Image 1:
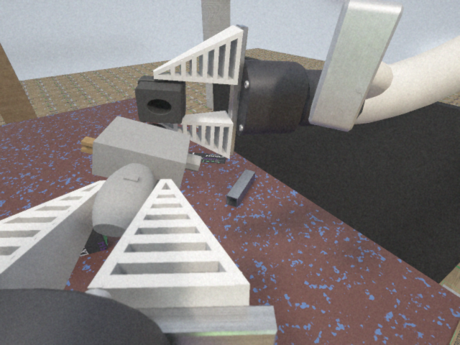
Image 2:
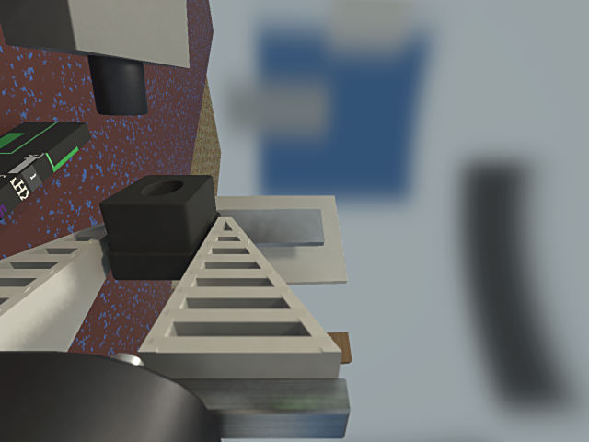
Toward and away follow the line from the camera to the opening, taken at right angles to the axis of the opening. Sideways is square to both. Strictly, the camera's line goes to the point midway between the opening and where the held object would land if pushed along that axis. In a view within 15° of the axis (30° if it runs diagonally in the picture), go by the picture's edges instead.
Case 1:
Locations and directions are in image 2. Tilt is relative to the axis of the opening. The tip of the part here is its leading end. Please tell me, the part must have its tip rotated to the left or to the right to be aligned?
To the right.
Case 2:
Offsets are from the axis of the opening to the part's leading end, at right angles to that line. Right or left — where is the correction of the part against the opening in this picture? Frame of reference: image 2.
Right
